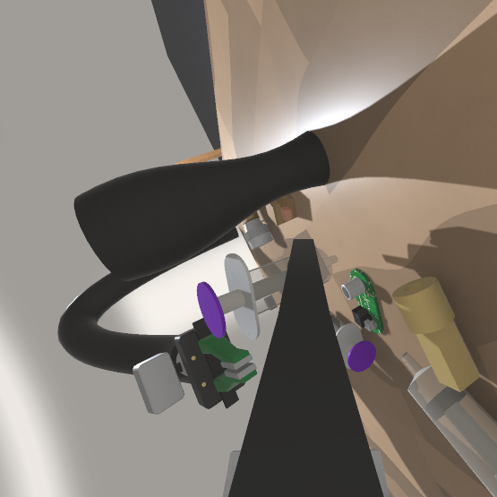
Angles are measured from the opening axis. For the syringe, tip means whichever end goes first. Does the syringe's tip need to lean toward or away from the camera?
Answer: It needs to lean toward the camera.
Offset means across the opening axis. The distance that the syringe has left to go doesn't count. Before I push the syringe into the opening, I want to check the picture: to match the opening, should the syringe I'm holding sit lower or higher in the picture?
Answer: lower
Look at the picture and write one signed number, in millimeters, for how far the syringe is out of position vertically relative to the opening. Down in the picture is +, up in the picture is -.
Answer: -21.4 mm
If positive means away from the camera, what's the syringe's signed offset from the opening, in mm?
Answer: -17.7 mm
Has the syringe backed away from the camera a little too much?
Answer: No
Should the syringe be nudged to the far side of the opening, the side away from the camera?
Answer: Yes
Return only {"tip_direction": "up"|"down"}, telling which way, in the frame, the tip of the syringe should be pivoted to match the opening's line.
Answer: {"tip_direction": "up"}
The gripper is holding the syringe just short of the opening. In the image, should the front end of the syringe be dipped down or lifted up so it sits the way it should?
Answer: up
